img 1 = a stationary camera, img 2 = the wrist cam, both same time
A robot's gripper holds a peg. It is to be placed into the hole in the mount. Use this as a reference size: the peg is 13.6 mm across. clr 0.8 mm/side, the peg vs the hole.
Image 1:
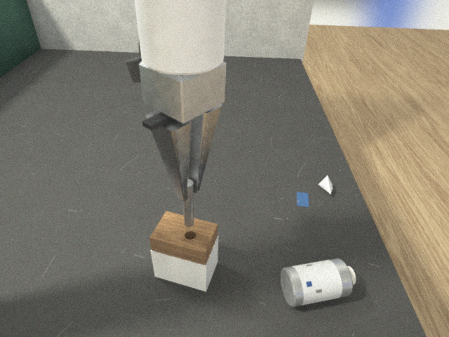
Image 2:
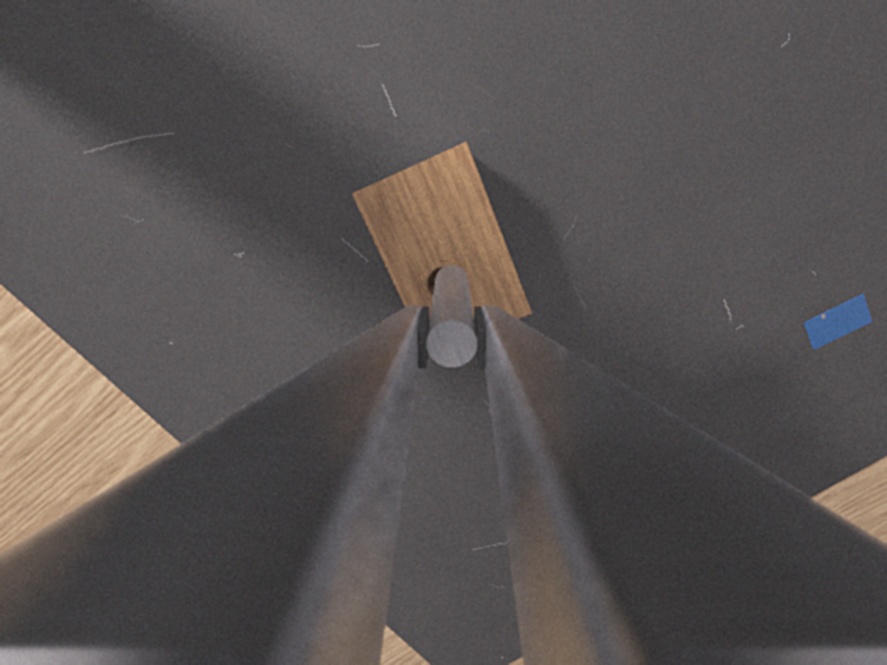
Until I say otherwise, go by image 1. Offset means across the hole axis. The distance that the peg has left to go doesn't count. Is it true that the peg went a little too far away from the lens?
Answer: Yes
